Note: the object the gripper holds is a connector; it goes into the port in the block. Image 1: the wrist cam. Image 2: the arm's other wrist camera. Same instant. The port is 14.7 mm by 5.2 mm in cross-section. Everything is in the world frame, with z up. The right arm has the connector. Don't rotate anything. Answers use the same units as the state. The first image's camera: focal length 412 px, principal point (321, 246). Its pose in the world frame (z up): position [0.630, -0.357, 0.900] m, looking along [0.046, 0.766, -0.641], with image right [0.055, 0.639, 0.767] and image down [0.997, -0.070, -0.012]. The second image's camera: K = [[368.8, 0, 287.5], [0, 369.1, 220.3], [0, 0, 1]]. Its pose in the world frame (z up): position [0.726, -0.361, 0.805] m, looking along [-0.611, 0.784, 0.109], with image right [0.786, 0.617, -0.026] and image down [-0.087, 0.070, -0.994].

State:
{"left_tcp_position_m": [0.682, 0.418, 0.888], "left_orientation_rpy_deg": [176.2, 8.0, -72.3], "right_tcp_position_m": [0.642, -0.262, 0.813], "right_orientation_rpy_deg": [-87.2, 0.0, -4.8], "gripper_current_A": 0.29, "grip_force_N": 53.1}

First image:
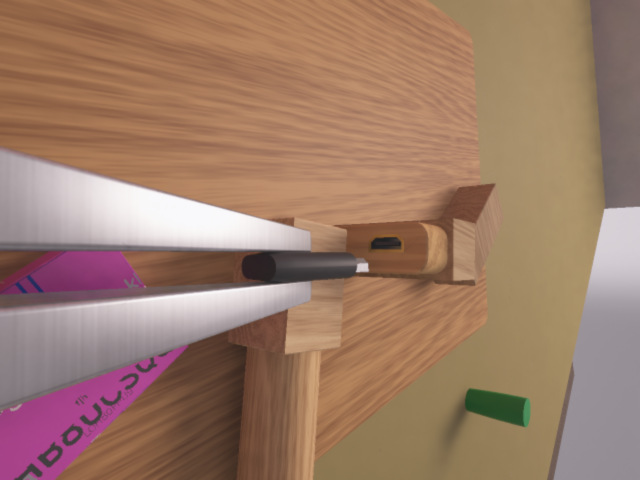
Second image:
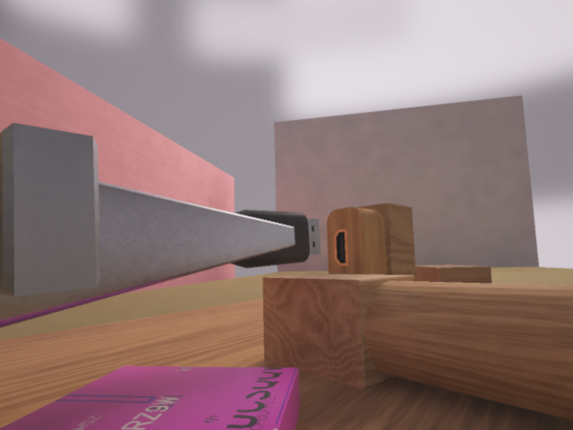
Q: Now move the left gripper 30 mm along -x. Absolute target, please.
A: [0.652, 0.418, 0.888]
